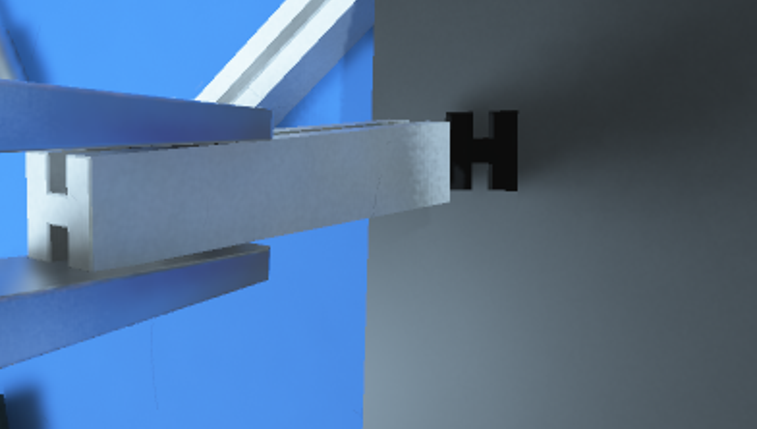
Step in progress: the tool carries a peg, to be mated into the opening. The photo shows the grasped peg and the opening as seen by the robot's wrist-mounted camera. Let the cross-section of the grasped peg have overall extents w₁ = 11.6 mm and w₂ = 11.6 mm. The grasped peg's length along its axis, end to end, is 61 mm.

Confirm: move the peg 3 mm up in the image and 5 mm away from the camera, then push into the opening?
No. That move goes the wrong way. Tilt the peg's rear end 9.6° up in the image and 8.8° toward the camera, pivoting on its leading end. Roll it 3.7° counterclockwise, as seen from its rear end. Shift the peg 3 mm up in the image and 5 mm toward the camera. Then push it straight in.
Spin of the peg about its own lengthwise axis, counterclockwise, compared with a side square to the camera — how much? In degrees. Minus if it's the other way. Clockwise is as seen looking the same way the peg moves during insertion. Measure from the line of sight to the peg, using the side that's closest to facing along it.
-9.8
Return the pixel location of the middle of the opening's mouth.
[480, 150]
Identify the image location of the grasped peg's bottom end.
[419, 159]
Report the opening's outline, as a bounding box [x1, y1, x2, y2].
[444, 110, 517, 190]
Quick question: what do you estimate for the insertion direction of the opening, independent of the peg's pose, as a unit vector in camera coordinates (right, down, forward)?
[0.49, 0.11, 0.87]
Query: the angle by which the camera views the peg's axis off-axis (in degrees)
38.0°
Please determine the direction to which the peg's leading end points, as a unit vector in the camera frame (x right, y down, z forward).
[0.63, -0.04, 0.78]
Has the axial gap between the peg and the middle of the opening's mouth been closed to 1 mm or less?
no
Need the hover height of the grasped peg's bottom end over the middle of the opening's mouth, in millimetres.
9 mm
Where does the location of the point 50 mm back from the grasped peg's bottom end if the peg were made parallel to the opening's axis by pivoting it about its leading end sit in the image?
[200, 130]
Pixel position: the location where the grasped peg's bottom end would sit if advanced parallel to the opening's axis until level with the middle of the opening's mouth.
[447, 163]
